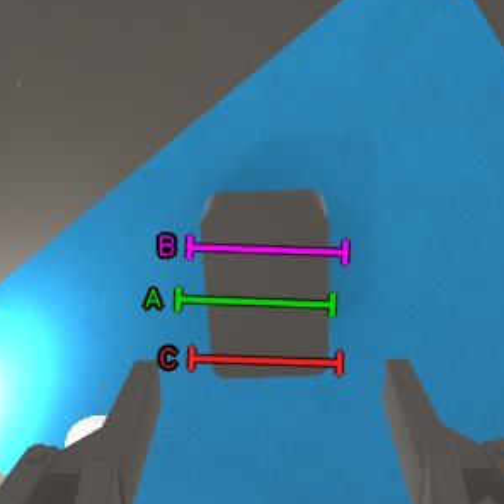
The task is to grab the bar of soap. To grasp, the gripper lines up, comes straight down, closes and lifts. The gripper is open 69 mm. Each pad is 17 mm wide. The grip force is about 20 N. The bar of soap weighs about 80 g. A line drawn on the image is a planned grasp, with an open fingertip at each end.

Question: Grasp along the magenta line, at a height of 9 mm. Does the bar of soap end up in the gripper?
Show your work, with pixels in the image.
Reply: Open fingertips: [189, 247] and [345, 252]
Way in: clear.
The fingers overlap it by 14 mm from their tips.
Width at the pads: 53 mm
Once gripped, the pads press on it head-on.
Weight: about 80 g
Center of mass: [267, 284], 16 mm horizontally from the middle of where it's gripped
The pads can hold that.
Answer: Yes
